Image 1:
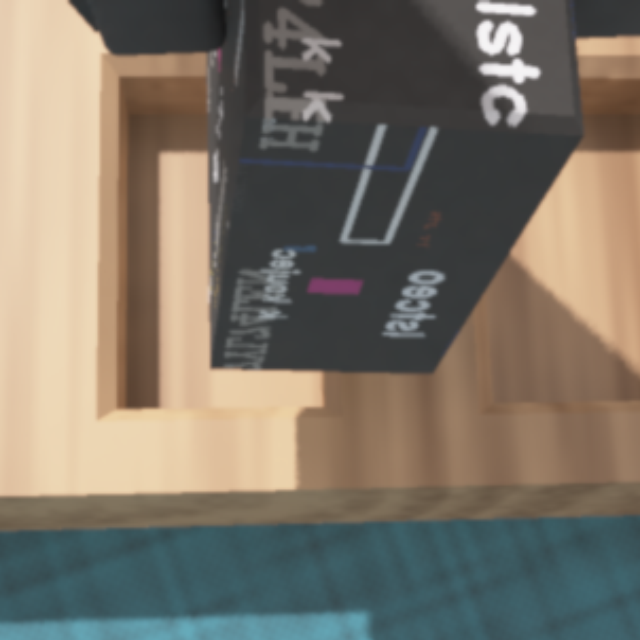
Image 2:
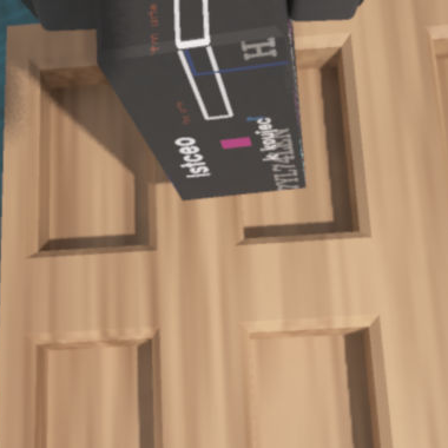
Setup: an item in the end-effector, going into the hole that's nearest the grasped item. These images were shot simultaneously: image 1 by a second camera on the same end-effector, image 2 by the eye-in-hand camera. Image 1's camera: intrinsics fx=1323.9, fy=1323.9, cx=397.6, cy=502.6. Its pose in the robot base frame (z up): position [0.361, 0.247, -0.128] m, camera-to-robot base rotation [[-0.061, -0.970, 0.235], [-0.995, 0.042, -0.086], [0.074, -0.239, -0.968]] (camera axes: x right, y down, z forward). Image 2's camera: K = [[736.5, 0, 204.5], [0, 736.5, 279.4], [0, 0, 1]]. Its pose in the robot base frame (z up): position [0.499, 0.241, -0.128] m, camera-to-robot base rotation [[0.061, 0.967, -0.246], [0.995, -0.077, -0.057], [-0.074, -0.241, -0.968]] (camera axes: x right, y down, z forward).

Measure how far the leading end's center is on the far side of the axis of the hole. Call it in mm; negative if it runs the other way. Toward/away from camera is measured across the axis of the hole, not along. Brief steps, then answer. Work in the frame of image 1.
Image 1: leading end at (316, 188), hole at (217, 229)
Image 2: leading end at (238, 94), hole at (294, 135)
Let g be the gap along the axis, d the offset away from image 1's camera, and s the offset to the right in image 1
s ≈ 11.4 mm
In image 1 it looks 3.2 mm out along the axis: 0.43 g + 0.9 d - 0.07 s = 3.2
In image 2 it looks 7.1 mm out along the axis: 0.42 g - 0.89 d - 0.18 s = 7.1
Solving: g = 15.5 mm, d = -3.0 mm
Answer: -3.0
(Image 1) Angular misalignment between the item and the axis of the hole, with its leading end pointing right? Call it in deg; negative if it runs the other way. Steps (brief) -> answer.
Leading end at (316, 188)
30 mm back along its center line: (358, 30)
If it were straight, that would be at (321, 26)
The difference has a component of 37.6 px right
At about 11.47 px/mm, that's 37.6 / 11.47 = 3.3 mm
Its top leans asin(3.3 / 30) = 6° that way, so its leading end points left
Answer: -6
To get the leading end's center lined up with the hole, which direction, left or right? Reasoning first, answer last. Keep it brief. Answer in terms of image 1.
Leading end at (316, 188), hole at (217, 229)
Gap along the axis ≈ 15.5 mm
Pushed straight in, it lands at (314, 248)
Its miss has a component of 95.6 px right
Scale that way ≈ 8.37 px/mm
Offset = 95.6 / 8.37 = 11.4 mm
Answer: Left
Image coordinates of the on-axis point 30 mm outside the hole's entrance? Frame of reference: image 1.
(200, 95)
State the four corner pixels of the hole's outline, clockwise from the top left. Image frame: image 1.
(116, 67), (314, 68), (324, 401), (113, 404)
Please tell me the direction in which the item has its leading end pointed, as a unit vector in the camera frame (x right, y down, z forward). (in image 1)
[-0.18, 0.23, 0.95]
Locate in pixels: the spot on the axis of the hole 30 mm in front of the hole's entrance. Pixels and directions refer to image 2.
(302, 62)
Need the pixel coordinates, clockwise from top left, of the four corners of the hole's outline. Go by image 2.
(233, 49), (342, 41), (361, 228), (243, 235)
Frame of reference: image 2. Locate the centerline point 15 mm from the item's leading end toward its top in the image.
(226, 53)
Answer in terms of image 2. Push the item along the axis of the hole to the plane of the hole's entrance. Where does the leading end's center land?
(240, 128)
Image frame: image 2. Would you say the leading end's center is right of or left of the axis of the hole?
Left
